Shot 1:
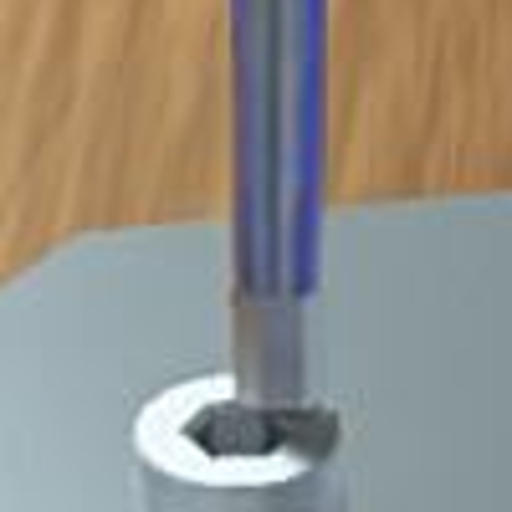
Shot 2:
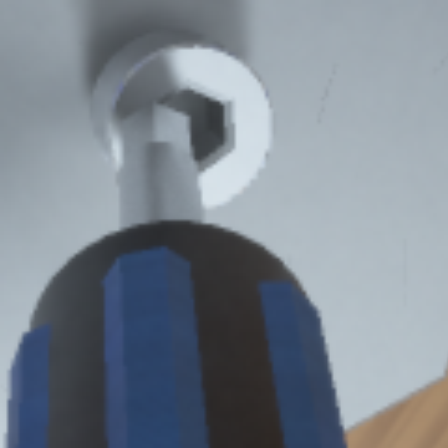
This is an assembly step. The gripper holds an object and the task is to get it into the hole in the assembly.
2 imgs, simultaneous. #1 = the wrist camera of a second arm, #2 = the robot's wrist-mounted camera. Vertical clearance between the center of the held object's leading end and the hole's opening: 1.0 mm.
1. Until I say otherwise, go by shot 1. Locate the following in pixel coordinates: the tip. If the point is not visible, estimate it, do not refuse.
(278, 404)
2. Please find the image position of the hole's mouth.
(239, 428)
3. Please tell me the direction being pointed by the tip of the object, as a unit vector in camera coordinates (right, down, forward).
[-0.04, 0.93, 0.37]
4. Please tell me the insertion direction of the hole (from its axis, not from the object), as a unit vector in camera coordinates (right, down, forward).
[-0.04, 0.79, 0.62]
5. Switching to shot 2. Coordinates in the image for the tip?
(155, 134)
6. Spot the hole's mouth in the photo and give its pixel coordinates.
(191, 128)
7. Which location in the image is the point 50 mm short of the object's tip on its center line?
(176, 398)
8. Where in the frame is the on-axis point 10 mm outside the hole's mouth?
(213, 147)
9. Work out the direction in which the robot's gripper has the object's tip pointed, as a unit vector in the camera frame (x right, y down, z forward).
[0.00, -0.45, 0.89]
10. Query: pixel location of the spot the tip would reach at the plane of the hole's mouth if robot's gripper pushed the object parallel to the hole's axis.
(153, 132)
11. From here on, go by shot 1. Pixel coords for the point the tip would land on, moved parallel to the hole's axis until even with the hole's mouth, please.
(279, 414)
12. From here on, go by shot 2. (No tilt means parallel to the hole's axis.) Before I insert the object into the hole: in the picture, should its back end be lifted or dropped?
Lifted
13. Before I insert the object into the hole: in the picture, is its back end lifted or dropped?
Dropped
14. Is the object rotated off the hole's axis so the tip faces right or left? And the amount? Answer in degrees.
Right, 9°
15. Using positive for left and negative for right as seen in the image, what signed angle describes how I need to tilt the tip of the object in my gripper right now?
9°
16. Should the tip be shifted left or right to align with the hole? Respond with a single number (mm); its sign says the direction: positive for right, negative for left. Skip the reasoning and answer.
4
